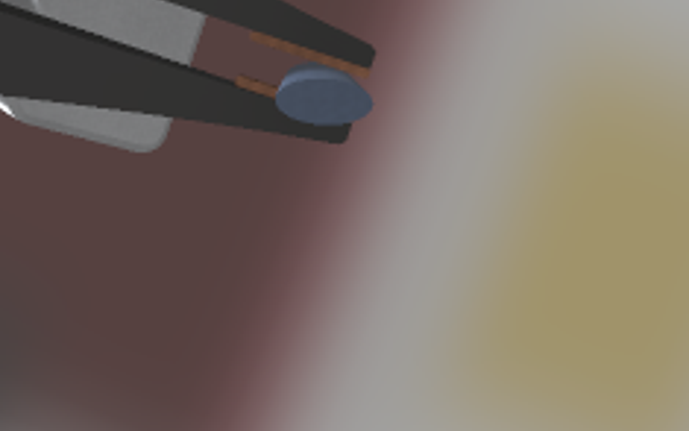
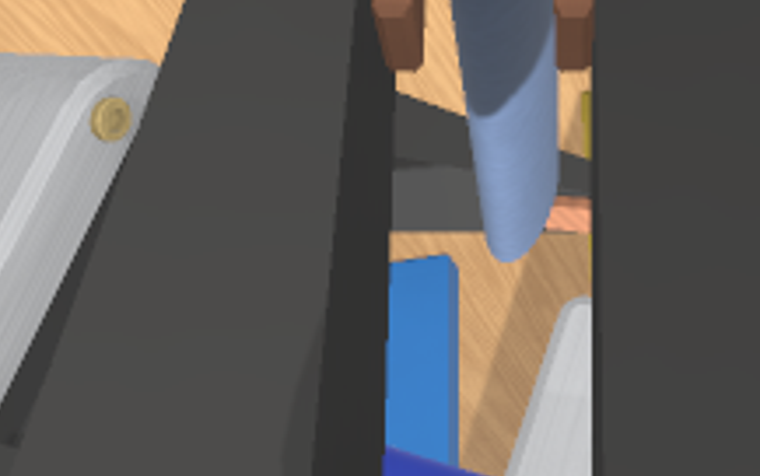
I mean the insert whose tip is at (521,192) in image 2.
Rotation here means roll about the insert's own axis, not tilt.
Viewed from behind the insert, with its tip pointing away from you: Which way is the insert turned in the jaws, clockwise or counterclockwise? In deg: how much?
Clockwise, 15°
